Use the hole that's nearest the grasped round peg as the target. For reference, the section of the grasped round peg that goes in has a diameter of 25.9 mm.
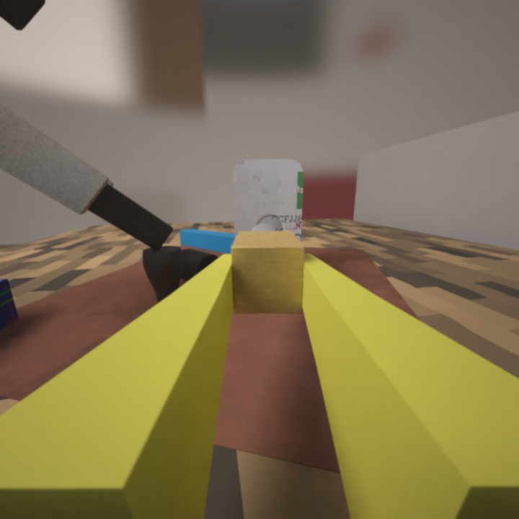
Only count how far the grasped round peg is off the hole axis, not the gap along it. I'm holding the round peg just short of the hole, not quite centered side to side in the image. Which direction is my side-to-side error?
Leftward.
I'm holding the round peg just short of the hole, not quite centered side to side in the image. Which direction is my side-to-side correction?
Rightward.
